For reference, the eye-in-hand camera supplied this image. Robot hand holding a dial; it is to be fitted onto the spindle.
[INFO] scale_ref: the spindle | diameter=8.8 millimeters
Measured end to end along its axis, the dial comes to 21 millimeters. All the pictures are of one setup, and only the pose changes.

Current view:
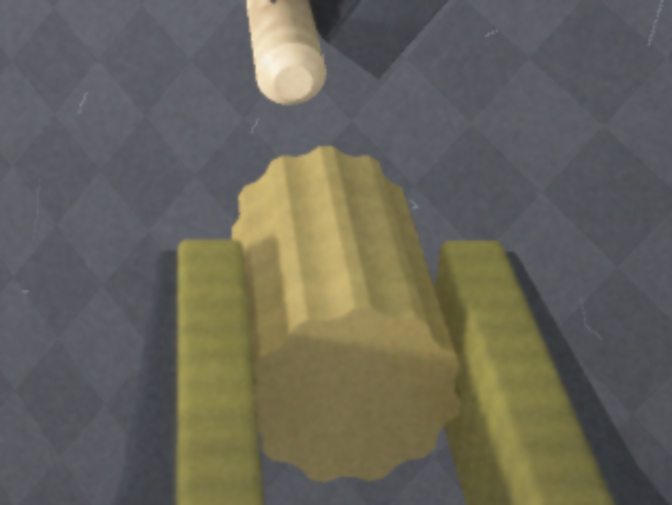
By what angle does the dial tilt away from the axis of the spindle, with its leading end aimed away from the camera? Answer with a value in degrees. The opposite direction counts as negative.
0
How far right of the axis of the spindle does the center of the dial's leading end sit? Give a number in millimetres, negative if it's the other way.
0.0
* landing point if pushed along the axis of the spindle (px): (293, 82)

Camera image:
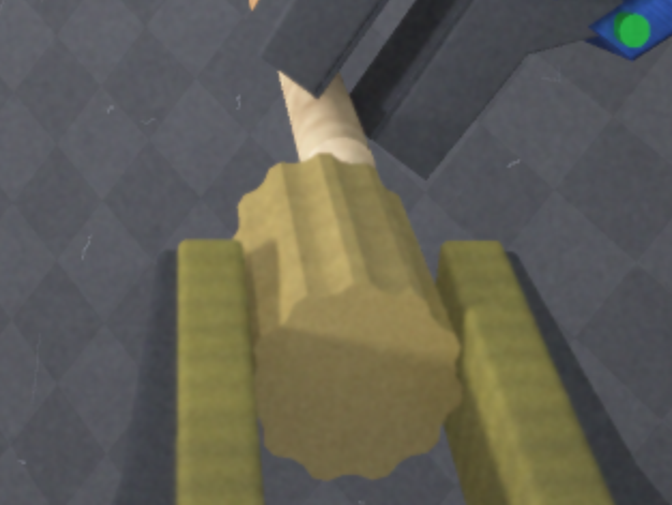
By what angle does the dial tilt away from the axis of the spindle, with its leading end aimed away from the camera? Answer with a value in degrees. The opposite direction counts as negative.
0
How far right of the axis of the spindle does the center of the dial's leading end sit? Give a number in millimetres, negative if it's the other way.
-4.1
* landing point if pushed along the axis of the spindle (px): (296, 142)
